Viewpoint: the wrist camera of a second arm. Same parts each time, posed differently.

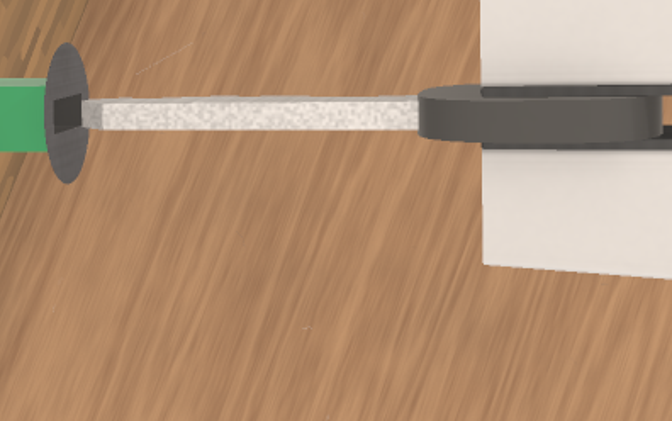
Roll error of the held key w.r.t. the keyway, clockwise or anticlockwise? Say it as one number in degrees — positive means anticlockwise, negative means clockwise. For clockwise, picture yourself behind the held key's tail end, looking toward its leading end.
0

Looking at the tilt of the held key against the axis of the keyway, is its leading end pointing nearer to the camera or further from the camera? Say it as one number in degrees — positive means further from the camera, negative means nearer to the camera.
0

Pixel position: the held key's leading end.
[85, 113]

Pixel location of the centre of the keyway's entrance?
[67, 113]

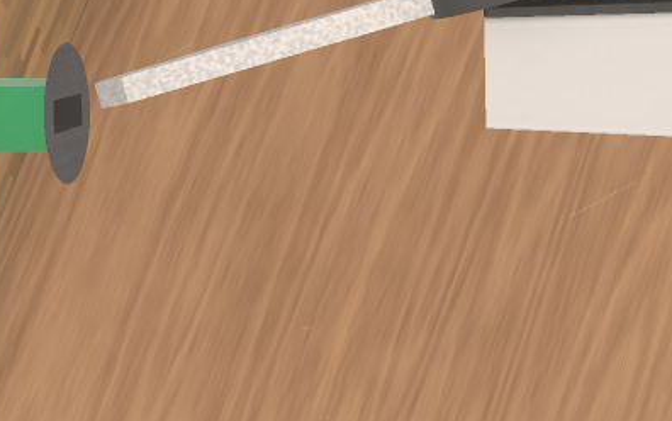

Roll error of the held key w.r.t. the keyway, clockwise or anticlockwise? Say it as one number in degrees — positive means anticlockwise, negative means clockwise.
+2

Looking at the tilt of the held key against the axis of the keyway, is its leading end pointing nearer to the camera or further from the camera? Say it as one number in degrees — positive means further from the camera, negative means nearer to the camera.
-9

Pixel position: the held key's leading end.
[99, 95]

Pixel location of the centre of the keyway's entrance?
[67, 113]

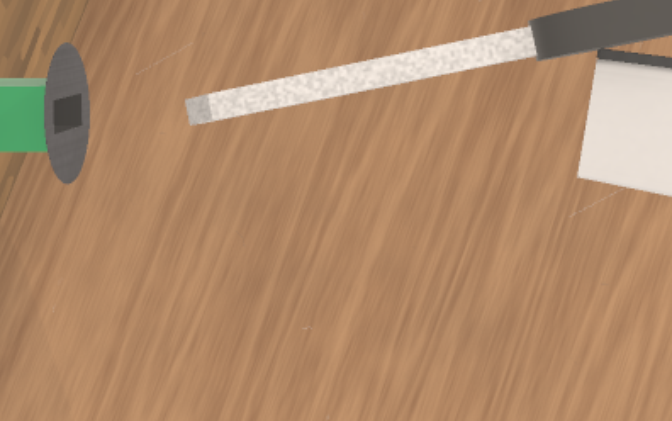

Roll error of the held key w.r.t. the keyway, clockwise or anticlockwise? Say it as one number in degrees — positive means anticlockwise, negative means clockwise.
-4

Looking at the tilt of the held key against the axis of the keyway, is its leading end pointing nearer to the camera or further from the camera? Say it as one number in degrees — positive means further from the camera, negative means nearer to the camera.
+1

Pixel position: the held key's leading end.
[190, 112]

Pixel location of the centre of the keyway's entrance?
[67, 113]

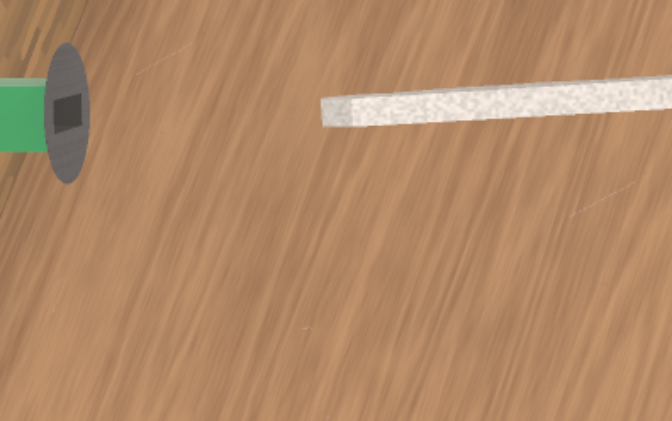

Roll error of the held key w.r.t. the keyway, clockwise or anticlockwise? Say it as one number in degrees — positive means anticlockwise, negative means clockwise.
-1

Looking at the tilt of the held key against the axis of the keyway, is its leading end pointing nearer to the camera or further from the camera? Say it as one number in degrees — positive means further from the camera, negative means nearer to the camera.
-3

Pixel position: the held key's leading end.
[322, 111]

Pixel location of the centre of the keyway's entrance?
[67, 113]

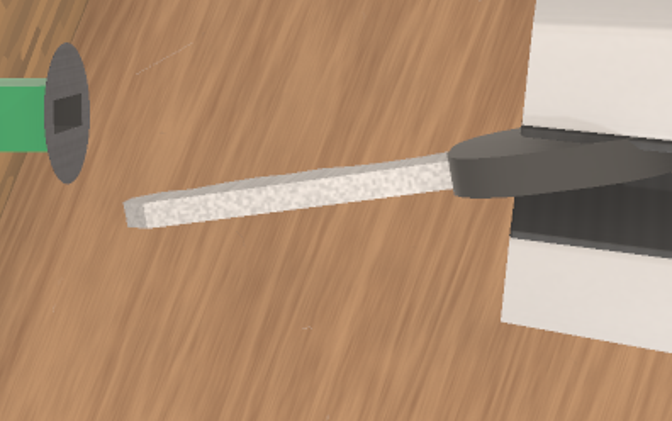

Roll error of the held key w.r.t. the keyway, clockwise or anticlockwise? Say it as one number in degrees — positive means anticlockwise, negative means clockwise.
+1

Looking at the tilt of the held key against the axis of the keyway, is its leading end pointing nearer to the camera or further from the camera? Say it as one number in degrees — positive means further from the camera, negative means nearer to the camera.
+3

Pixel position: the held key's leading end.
[129, 212]

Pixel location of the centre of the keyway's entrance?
[67, 113]

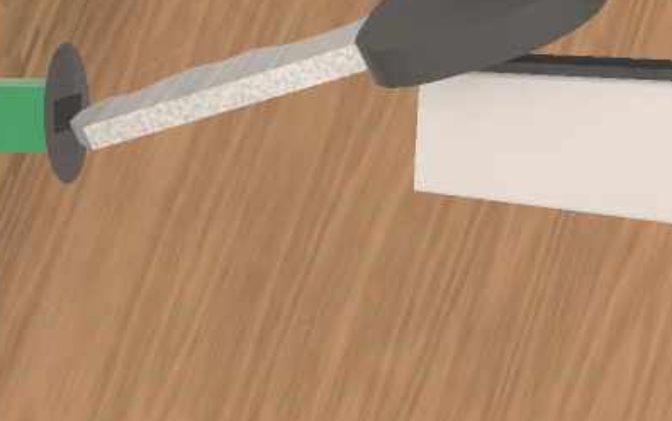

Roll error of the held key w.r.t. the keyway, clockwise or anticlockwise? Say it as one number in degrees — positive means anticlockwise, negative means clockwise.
+20

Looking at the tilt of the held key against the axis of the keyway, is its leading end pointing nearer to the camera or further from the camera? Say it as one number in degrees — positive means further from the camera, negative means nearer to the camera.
+16

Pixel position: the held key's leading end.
[79, 128]

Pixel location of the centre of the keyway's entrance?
[67, 113]

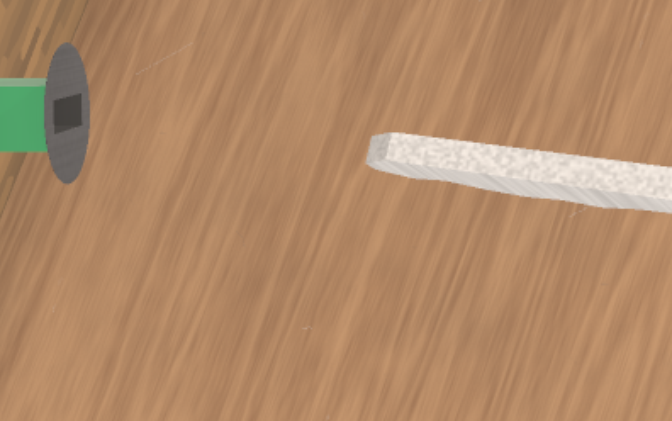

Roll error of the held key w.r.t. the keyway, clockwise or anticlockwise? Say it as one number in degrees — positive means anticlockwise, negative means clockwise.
-20

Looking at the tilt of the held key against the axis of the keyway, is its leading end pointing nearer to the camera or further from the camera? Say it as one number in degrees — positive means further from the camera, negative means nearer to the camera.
+17

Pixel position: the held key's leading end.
[373, 152]

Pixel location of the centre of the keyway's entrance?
[67, 113]
